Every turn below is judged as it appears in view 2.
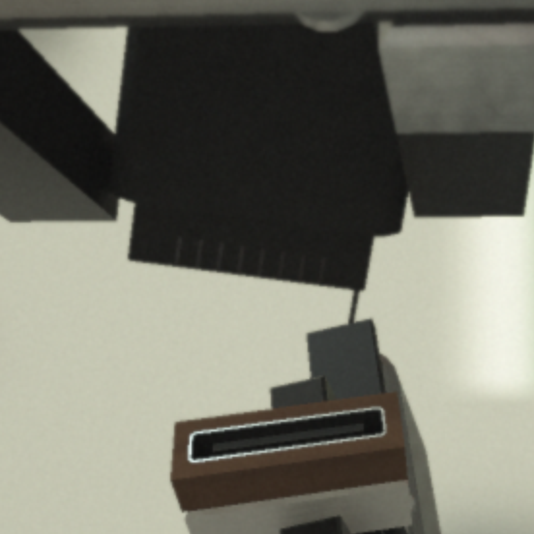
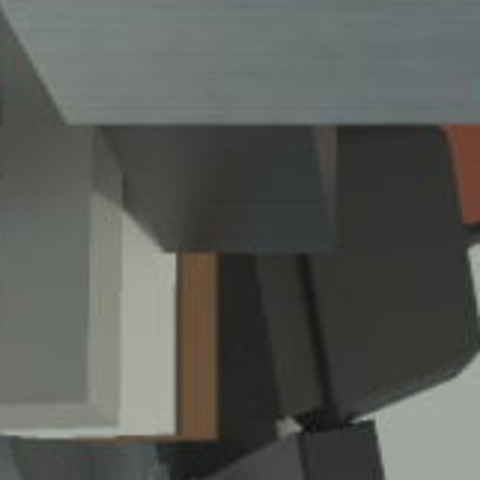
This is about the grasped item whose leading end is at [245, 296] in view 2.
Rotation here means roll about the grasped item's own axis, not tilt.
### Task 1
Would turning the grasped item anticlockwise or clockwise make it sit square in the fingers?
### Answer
Anticlockwise
